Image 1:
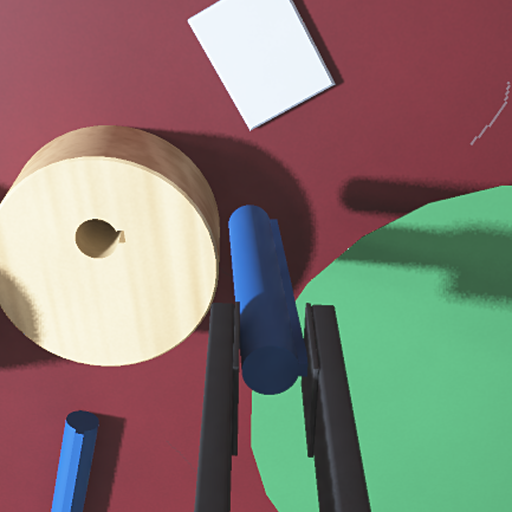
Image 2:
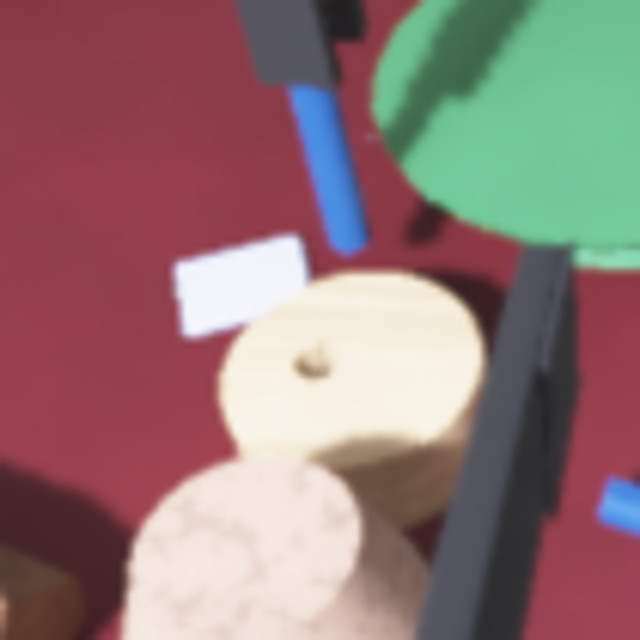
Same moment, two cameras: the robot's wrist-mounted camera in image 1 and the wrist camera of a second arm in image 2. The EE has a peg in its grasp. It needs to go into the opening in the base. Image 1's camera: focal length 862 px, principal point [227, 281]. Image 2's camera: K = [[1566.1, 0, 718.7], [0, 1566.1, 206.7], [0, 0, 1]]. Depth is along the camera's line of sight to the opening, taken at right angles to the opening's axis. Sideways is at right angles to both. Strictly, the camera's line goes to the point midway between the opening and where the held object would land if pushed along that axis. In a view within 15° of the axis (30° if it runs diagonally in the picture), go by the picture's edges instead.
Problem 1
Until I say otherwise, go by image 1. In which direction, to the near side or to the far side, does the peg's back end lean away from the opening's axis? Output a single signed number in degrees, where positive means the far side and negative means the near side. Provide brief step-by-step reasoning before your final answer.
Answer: If it were straight, the peg would be seen about 23° from end-on
It's seen about 23° from end-on
Its back end leans 23 - 23 = 0°
Final answer: 0

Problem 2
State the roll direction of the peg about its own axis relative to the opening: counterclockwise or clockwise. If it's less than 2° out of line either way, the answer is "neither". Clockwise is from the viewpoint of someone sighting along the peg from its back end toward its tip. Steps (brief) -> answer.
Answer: Across its tip, its midline runs from [225, 224] to [273, 224]
Matched to the opening, that would run from [225, 226] to [273, 222]
So it's rolled about 6° clockwise
Final answer: Clockwise

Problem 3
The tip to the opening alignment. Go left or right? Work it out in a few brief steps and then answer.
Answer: Tip at [249, 224], opening at [96, 238]
Gap along the axis ≈ 1.9 mm
Pushed straight in, it lands at [249, 220]
Its miss has a component of 148.4 px right
Scale that way ≈ 4.64 px/mm
Offset = 148.4 / 4.64 = 32.0 mm
Final answer: Left

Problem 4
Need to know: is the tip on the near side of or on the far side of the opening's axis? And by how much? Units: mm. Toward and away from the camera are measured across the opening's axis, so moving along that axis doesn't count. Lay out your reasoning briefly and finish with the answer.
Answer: Image 1: tip at [249, 224], opening at [96, 238]
Image 2: tip at [351, 237], opening at [316, 362]
Let g be the gap along the axis, d the offset away from image 1's camera, and s the offset to the right in image 1
s ≈ 32.0 mm
In image 1 it looks -13.3 mm out along the axis: 0.43 g + 0.88 d - 0.18 s = -13.3
In image 2 it looks 23.5 mm out along the axis: 0.68 g - 0.49 d + 0.55 s = 23.5
Solving: g = 1.9 mm, d = -9.5 mm
Final answer: 9.5 mm to the near side

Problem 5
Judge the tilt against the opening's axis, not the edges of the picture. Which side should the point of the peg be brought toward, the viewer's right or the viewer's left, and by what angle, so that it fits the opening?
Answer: The viewer's right, 2°

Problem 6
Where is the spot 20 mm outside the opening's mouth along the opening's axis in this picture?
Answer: [82, 280]

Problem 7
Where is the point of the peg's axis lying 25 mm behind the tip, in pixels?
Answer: [256, 275]

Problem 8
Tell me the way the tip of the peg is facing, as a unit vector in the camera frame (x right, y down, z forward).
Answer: [-0.03, -0.44, 0.90]

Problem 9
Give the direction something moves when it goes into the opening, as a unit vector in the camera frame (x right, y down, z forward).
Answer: [0.00, -0.45, 0.89]

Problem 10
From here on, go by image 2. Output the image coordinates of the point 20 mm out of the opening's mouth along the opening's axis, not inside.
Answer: [296, 295]

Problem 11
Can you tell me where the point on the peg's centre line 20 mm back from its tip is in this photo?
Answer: [333, 167]

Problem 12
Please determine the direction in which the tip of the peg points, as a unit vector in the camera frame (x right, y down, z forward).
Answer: [0.03, 0.74, 0.67]

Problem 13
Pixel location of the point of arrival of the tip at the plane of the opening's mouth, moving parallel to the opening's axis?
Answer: [352, 244]

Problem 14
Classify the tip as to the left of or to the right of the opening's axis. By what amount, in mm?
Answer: 13.4 mm right

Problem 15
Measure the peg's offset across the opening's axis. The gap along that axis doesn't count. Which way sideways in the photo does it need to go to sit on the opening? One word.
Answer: left
